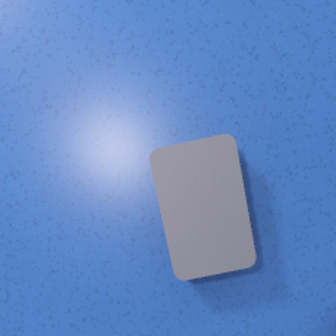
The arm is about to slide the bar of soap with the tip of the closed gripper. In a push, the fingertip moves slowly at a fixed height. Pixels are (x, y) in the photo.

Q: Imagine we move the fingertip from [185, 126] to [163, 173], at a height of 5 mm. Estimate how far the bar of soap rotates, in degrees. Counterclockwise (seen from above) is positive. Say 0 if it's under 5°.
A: 18
